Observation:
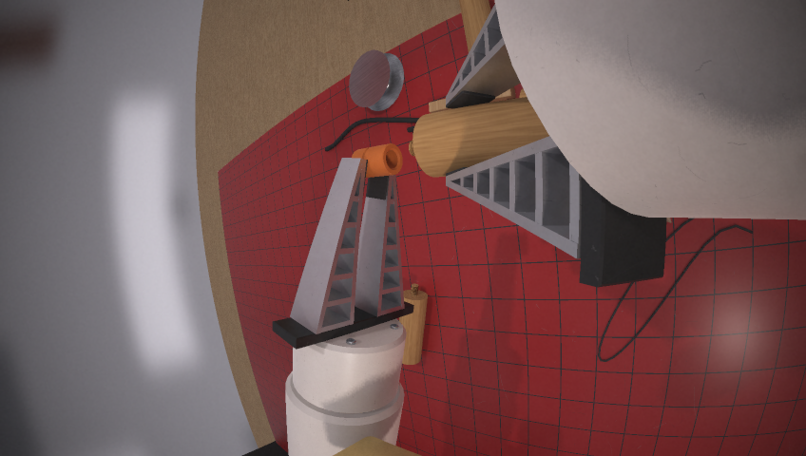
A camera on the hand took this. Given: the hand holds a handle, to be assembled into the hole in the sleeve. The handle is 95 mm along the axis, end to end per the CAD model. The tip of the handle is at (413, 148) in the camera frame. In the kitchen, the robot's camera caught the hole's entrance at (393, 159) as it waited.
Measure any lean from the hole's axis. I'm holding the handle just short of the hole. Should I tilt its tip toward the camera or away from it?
Toward the camera.

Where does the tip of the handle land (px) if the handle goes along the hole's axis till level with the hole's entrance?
(394, 151)

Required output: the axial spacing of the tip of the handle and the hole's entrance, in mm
12

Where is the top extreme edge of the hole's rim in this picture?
(391, 149)

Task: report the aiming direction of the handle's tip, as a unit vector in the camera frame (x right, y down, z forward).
[-0.76, -0.03, 0.64]

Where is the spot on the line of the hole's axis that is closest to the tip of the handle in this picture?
(411, 156)

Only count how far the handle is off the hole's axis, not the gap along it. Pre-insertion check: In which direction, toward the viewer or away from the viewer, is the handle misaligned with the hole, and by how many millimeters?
Away from the viewer, 2 mm

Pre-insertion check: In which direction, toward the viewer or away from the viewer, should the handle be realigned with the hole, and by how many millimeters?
Toward the viewer, 2 mm
